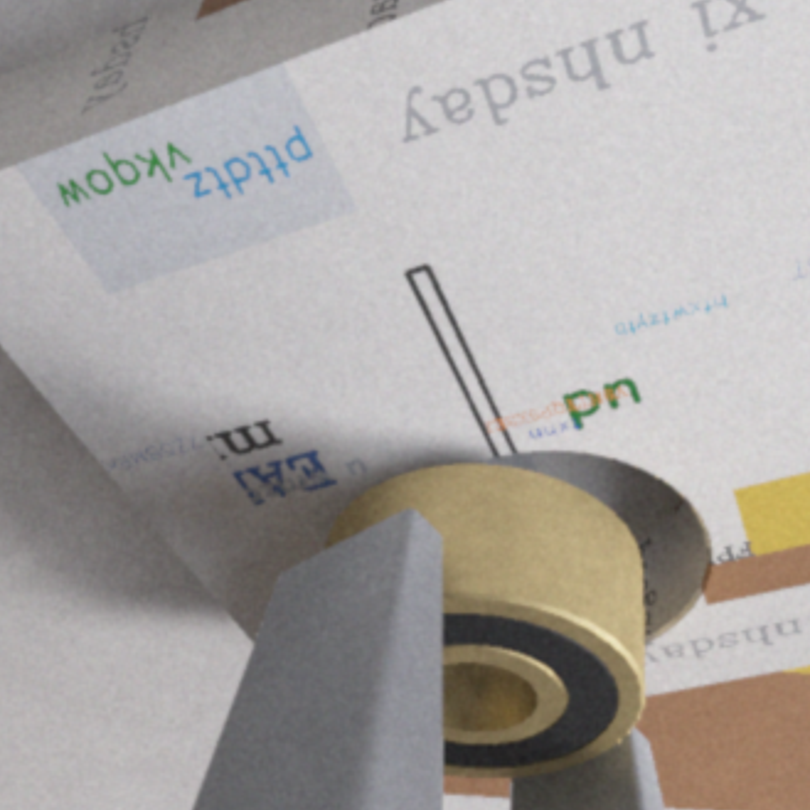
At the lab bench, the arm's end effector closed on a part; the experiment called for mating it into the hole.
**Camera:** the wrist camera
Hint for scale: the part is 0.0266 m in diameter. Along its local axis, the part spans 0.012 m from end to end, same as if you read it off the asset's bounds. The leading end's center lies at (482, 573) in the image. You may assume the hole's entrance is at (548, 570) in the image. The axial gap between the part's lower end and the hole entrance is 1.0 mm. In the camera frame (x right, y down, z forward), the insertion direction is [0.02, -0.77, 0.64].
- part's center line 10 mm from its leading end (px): (475, 673)
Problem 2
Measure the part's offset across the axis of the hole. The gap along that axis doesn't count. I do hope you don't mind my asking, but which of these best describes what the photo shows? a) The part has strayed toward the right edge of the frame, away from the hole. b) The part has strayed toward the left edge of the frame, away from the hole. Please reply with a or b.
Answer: b
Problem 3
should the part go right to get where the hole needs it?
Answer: yes
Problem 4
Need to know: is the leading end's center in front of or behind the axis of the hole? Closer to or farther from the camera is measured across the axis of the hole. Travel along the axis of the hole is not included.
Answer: in front
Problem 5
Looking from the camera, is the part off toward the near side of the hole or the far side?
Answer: Near side
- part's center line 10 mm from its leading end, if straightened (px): (479, 669)
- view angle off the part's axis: 52°
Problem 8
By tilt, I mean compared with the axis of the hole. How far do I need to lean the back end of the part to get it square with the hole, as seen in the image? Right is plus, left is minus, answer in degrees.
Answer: 2°
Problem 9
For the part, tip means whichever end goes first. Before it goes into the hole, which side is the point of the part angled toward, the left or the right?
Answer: It's angled toward the right.
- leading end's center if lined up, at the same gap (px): (548, 579)
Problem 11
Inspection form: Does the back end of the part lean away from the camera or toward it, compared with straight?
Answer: The back end leans 3° away from the camera.
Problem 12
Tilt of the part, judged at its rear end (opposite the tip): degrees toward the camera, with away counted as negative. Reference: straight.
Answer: -3°
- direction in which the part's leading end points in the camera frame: [0.06, -0.80, 0.60]
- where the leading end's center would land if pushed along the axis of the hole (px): (482, 564)
